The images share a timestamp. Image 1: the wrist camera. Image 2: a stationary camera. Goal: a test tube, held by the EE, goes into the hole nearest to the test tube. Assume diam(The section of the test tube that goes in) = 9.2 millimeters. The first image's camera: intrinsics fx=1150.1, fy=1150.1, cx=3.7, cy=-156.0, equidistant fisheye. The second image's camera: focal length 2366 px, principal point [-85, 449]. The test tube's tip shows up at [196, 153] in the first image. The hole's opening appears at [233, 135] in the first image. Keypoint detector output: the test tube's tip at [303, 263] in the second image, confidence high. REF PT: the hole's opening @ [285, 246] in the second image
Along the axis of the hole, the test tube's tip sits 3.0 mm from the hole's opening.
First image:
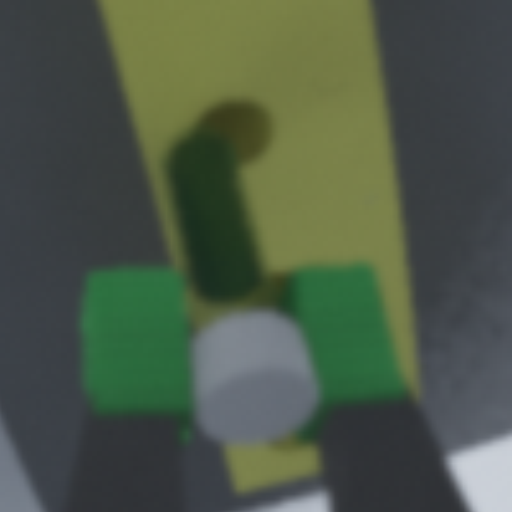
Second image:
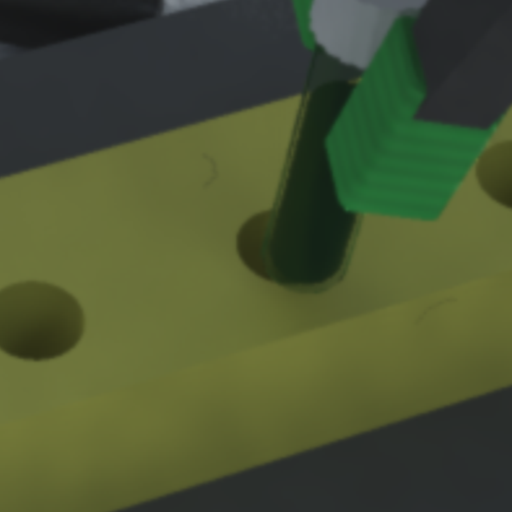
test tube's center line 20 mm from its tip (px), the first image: [223, 262]
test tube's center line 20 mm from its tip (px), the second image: [341, 129]
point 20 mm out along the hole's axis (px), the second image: [314, 115]
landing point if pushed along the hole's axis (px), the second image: [298, 282]
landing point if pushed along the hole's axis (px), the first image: [192, 139]
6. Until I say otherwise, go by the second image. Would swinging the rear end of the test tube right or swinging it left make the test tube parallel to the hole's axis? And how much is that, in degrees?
2 deg left
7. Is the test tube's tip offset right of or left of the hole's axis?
right
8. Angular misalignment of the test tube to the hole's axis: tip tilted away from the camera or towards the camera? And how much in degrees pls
1 deg towards
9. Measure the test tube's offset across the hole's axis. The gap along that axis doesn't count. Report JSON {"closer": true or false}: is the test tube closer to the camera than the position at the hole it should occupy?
{"closer": true}
